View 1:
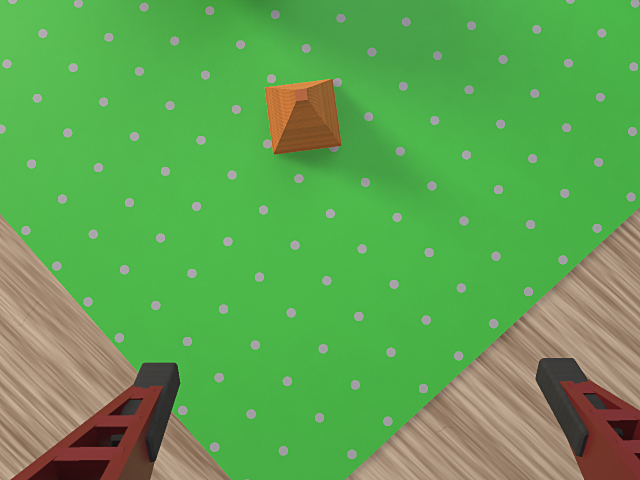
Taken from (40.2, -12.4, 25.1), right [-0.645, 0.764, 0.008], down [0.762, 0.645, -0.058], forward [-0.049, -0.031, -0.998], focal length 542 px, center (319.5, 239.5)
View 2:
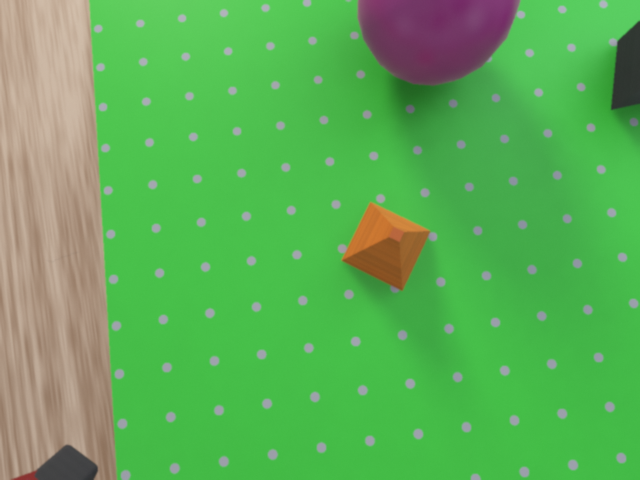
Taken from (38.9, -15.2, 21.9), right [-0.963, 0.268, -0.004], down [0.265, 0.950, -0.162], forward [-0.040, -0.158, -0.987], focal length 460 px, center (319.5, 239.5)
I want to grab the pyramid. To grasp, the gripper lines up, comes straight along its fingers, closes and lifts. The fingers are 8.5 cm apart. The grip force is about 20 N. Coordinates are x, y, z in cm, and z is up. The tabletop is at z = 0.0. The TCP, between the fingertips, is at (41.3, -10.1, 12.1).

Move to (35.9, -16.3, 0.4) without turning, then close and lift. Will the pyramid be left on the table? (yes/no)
yes

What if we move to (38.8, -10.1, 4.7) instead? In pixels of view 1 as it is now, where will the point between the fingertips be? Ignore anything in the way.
(385, 283)

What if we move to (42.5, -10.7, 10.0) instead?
(308, 378)
